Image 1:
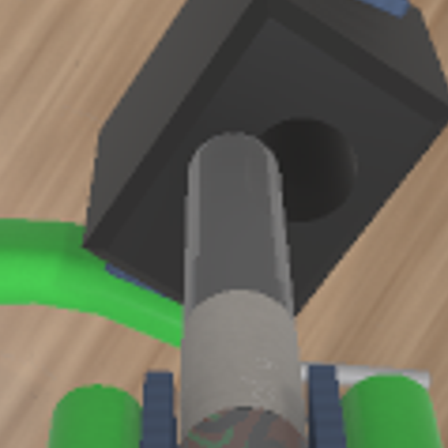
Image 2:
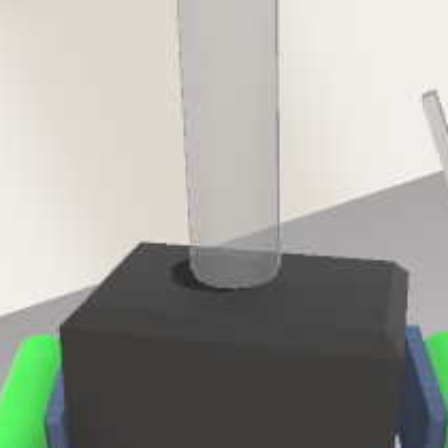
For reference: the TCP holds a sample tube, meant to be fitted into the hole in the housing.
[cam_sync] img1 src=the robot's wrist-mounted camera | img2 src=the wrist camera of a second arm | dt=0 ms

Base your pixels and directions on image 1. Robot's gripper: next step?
Swing the sample tube's tail end 3 degrees away from the camera, pivoting on its tip. Shift the sample tube 7.2 mm right and 1.6 mm away from the camera. Then push it straight in.
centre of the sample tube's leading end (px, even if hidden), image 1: (233, 173)
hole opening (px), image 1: (300, 171)
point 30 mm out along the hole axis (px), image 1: (317, 304)
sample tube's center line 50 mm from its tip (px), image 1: (241, 408)
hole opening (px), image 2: (219, 272)
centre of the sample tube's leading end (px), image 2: (235, 273)
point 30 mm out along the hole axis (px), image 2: (220, 1)
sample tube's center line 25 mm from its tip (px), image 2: (228, 33)
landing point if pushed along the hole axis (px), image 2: (235, 295)
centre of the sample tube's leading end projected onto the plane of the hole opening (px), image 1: (233, 163)
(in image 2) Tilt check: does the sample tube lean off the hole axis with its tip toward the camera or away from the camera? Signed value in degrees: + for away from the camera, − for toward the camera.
1
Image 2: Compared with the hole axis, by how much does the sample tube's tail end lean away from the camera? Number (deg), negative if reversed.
-1
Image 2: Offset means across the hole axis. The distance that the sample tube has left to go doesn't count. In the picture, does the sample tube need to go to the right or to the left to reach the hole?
It needs to go to the left.
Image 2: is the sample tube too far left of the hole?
no
